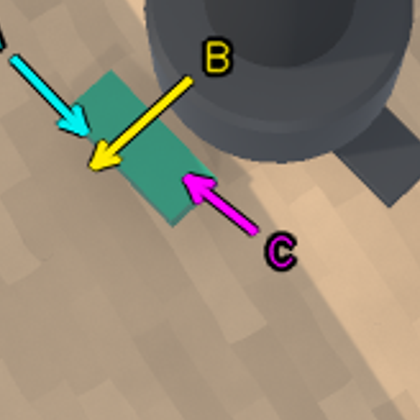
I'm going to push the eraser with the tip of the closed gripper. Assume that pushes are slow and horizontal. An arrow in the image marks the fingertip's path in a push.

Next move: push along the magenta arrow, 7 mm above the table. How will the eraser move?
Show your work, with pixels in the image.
The push goes from (253, 230) to (188, 179).
In the image, it goes mostly left.
The center of mass is at (141, 148).
The push's line passes through the center of mass.
Pushing left, through the center of mass, slides it with almost no turn.
Answer: It slides along with almost no turn.
